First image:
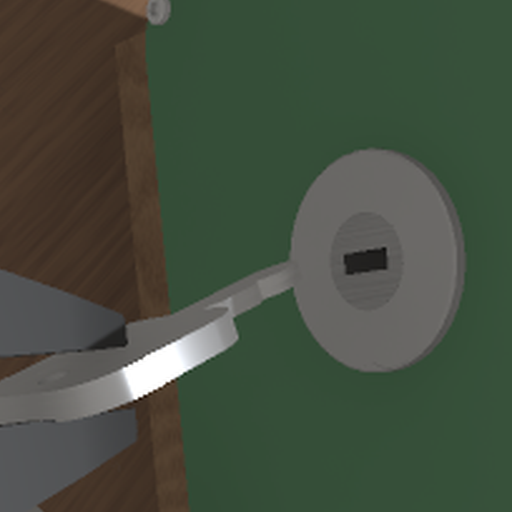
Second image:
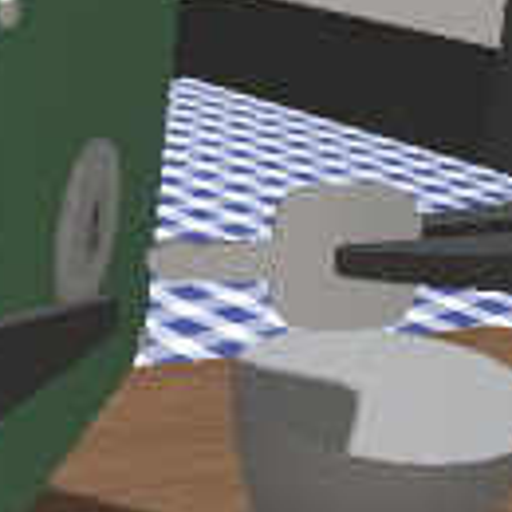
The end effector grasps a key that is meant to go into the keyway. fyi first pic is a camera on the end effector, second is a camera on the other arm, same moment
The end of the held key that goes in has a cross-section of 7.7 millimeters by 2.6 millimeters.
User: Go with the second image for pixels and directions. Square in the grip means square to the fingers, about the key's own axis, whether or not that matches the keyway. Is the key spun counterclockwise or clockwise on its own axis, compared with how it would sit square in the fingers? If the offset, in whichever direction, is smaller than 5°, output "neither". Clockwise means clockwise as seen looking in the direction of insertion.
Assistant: neither

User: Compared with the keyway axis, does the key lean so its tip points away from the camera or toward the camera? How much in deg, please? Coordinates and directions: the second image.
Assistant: Toward, 16°

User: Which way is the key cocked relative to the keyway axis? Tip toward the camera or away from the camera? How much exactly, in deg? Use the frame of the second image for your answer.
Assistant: Toward, 16°

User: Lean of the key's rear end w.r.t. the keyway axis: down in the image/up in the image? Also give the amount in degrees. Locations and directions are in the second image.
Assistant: Up, 9°

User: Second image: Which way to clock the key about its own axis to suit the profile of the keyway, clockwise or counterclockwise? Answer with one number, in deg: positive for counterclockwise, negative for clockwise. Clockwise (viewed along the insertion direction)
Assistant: -1

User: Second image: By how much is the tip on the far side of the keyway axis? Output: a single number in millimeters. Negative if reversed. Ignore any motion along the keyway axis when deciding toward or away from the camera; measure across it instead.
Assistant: 2

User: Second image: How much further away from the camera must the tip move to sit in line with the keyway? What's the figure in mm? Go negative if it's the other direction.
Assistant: -2

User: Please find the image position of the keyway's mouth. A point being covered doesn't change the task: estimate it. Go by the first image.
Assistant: [365, 261]

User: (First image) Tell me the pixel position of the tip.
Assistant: [293, 269]

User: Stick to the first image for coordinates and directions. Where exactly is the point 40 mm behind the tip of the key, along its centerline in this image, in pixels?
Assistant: [81, 379]

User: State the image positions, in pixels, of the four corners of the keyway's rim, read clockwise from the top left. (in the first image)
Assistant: [343, 254], [386, 246], [388, 268], [345, 275]

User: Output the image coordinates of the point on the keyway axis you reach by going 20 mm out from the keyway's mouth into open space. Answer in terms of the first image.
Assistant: [257, 265]

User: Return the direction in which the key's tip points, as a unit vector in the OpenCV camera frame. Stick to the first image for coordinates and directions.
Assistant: [0.70, -0.34, 0.63]

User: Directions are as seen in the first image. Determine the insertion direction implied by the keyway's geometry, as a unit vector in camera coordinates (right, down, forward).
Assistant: [0.81, -0.05, 0.59]

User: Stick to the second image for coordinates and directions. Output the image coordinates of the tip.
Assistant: [146, 257]

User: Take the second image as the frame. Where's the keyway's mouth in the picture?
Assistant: [95, 225]

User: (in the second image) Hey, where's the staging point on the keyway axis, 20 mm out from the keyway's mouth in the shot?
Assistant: [205, 244]

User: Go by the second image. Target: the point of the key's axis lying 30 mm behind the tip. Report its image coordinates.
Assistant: [314, 257]

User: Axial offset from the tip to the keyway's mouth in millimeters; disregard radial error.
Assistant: 10 mm

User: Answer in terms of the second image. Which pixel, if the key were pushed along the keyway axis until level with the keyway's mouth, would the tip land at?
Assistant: [93, 248]

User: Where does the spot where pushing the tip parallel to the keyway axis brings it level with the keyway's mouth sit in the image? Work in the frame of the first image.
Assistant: [343, 267]

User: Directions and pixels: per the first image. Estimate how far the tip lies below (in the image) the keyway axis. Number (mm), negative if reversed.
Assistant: 1
